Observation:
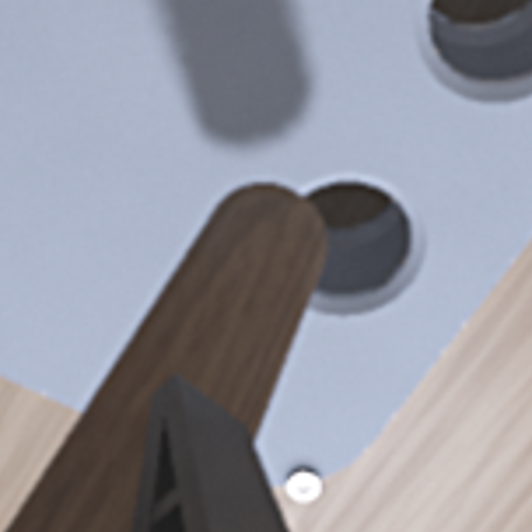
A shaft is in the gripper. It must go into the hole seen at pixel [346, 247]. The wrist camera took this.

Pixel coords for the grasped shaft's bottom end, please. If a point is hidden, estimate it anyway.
(266, 242)

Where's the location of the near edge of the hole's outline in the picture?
(342, 185)

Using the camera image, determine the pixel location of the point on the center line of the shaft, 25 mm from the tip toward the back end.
(229, 315)

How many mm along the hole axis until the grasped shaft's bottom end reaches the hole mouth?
14.5 mm

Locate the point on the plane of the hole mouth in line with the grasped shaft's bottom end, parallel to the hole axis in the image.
(264, 188)

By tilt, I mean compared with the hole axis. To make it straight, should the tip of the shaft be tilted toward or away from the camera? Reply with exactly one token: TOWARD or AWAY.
TOWARD

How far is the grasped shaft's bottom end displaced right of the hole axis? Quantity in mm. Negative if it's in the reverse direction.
-10.1

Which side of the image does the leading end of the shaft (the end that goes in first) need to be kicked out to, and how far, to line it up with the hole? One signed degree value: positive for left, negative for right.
9.1°

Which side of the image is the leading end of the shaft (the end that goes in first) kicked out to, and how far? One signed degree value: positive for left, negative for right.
-9.1°

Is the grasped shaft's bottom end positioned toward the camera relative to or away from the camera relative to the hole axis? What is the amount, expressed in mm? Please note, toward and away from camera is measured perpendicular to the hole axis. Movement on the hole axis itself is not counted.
Toward, 9.6 mm

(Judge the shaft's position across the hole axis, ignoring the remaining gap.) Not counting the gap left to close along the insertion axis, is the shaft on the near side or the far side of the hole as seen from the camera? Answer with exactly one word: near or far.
near
